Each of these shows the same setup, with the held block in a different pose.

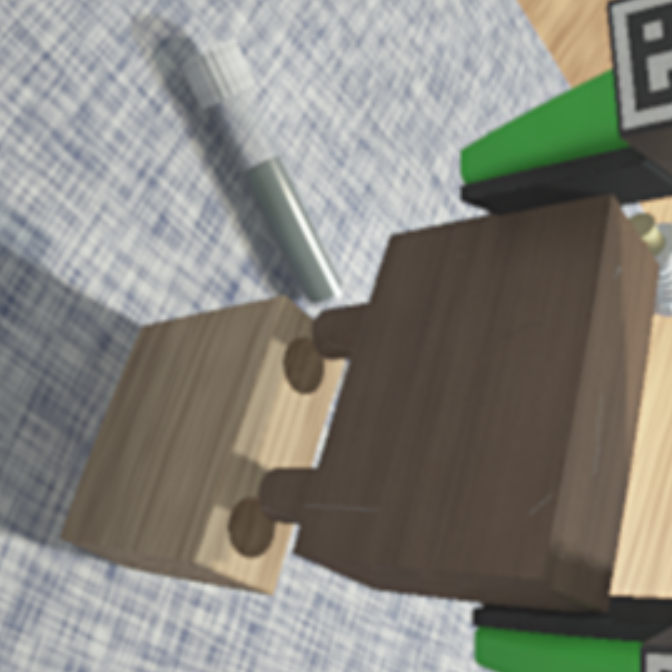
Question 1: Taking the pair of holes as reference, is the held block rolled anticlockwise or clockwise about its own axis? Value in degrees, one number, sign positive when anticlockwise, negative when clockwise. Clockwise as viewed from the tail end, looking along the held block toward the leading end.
1

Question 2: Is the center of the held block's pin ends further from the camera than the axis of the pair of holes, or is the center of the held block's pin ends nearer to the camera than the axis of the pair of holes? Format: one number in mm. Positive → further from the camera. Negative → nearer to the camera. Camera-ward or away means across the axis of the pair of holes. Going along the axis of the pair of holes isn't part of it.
3

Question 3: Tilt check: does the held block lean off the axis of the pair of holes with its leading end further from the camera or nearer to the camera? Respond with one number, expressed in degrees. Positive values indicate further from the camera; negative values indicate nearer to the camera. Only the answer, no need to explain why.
0

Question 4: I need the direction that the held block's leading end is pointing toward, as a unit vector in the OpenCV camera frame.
[-0.82, 0.07, 0.57]

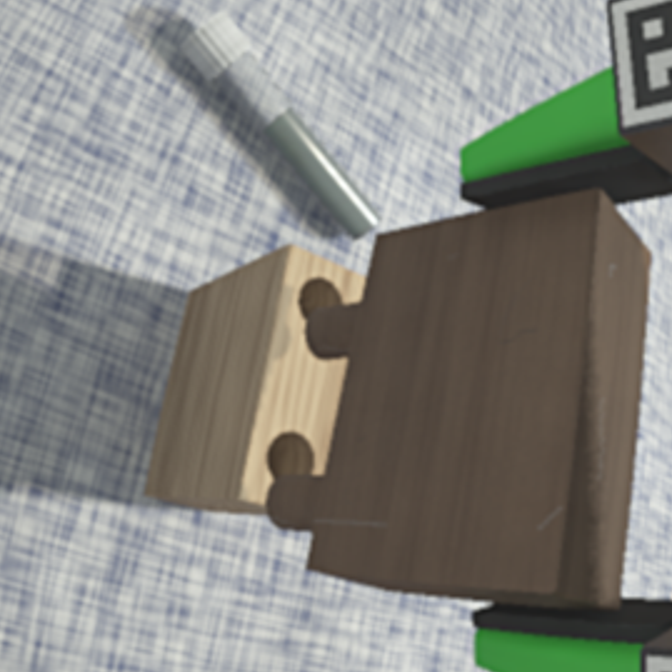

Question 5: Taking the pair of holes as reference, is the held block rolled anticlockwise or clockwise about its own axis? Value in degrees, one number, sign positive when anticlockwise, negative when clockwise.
-4

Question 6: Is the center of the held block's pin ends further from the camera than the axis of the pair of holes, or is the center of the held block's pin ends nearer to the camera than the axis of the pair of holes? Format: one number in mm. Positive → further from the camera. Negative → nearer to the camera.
-7

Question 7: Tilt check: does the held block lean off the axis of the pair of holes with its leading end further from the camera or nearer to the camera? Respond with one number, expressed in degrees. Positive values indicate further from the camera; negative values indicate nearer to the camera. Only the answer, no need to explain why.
-11

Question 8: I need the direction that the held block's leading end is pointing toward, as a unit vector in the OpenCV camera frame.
[-0.82, 0.08, 0.57]

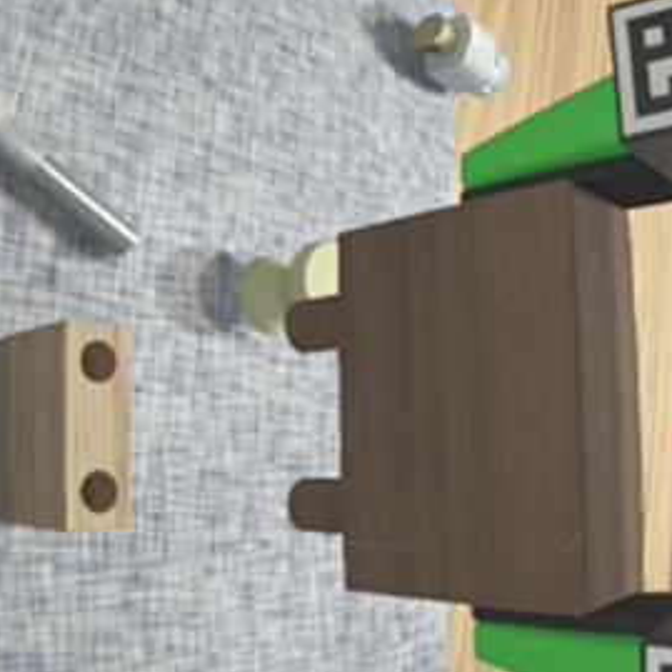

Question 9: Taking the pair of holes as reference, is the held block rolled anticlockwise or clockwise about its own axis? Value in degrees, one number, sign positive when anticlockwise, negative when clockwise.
0

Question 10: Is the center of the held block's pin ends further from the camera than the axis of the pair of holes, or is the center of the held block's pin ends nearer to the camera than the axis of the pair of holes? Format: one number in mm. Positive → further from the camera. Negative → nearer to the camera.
0

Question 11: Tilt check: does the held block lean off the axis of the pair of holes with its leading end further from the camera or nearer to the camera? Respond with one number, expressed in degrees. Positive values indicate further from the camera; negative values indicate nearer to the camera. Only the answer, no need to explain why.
0

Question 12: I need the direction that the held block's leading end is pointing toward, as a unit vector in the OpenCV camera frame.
[-0.82, 0.08, 0.57]

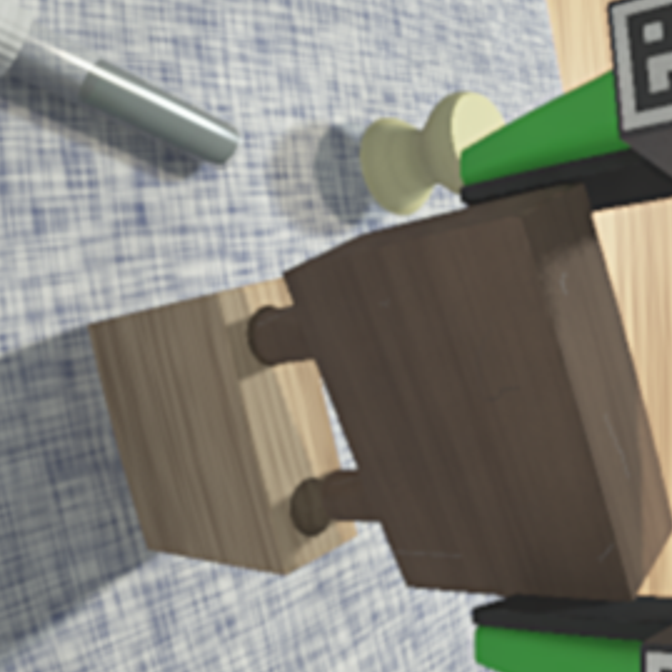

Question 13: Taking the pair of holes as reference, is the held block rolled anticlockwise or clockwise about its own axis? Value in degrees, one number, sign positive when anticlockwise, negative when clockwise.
11

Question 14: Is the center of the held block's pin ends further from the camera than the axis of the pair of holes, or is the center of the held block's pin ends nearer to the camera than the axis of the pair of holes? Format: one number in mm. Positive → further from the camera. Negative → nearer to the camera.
3

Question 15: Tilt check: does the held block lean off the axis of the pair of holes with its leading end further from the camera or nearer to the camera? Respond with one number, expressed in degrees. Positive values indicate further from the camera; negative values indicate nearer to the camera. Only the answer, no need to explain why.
-1

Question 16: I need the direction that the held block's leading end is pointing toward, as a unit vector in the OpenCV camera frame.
[-0.81, 0.09, 0.59]

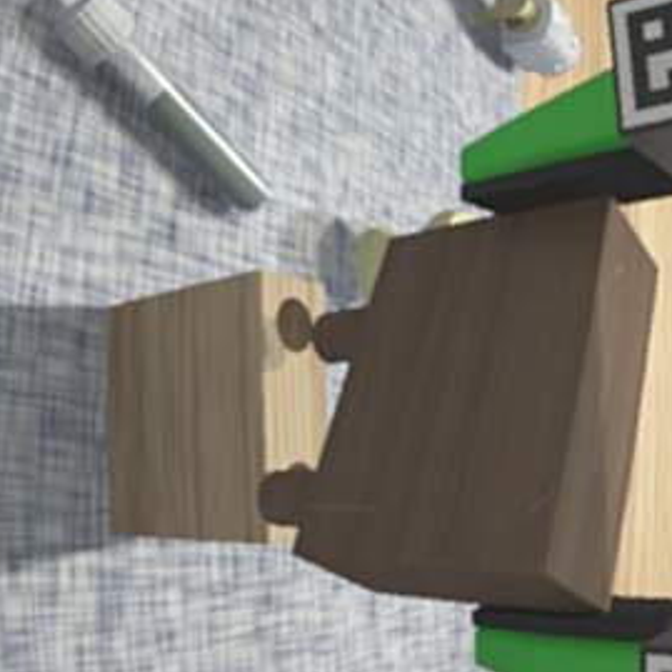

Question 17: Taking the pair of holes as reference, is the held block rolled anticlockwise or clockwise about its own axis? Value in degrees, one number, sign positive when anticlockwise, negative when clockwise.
-25

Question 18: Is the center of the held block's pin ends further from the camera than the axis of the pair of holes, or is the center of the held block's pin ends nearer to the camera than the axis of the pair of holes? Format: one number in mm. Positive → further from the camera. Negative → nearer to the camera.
-7

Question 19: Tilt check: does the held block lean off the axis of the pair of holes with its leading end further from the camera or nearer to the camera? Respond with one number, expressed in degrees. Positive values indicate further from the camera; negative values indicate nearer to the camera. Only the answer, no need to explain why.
6

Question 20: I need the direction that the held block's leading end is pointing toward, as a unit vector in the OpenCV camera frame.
[-0.82, 0.08, 0.57]

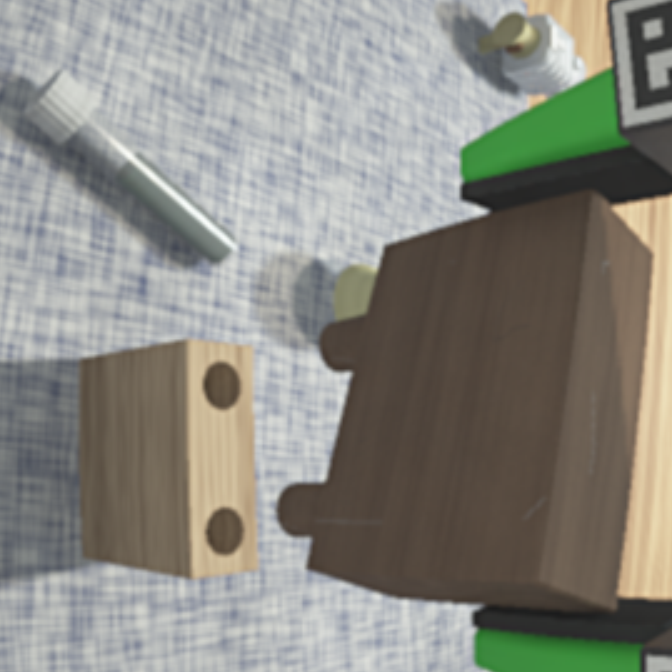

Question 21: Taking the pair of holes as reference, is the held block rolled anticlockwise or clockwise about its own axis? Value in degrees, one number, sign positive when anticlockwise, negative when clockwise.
-21

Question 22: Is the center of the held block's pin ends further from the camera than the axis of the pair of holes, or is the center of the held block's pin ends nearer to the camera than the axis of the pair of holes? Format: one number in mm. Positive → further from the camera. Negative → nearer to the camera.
-6

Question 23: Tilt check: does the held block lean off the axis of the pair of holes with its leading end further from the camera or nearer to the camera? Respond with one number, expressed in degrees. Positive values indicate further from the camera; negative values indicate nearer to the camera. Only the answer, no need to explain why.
5

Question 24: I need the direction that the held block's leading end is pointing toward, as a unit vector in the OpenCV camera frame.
[-0.77, 0.12, 0.63]

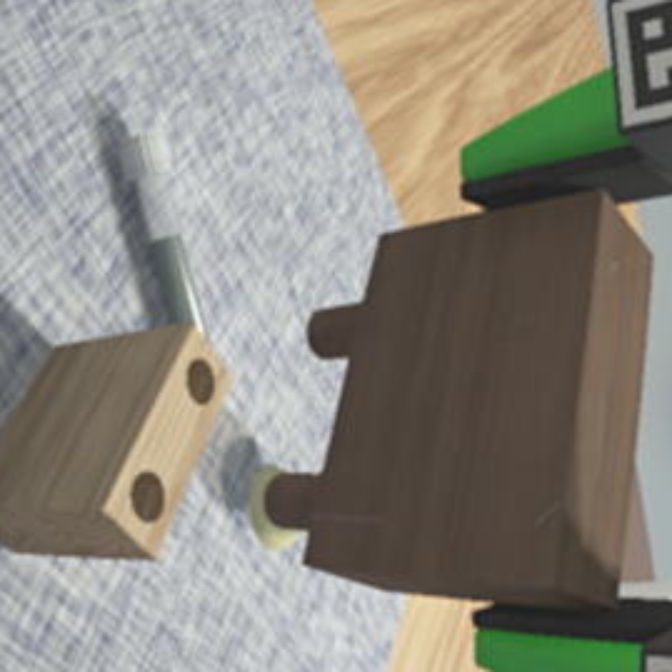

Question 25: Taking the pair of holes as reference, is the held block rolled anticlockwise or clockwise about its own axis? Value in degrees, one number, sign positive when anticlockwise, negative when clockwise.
18

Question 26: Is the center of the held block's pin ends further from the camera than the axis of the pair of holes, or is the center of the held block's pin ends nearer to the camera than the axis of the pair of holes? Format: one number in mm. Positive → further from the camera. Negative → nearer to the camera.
-10

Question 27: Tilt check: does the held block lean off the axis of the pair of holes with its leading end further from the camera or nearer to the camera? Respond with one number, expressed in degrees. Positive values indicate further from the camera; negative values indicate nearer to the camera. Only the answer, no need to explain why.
15

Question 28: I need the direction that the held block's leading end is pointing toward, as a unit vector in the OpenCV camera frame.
[-0.82, 0.08, 0.57]
